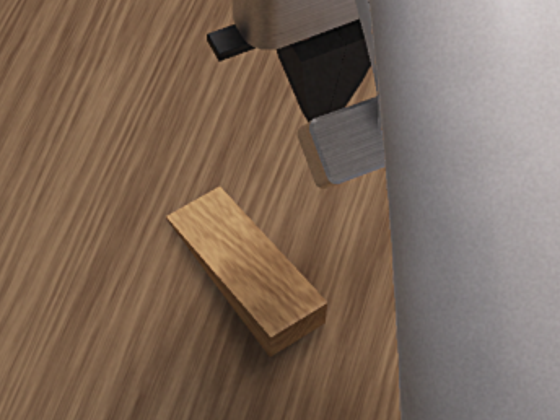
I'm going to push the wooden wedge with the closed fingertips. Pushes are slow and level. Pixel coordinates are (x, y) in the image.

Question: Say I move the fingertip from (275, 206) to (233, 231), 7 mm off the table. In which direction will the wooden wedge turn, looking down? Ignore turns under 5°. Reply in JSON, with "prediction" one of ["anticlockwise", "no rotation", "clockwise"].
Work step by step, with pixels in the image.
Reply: In the image, it goes mostly left.
The center of mass is at (257, 280).
The push's line passes above the center of mass.
Pushing left, above the center of mass, turns it counterclockwise.
Answer: {"prediction": "anticlockwise"}
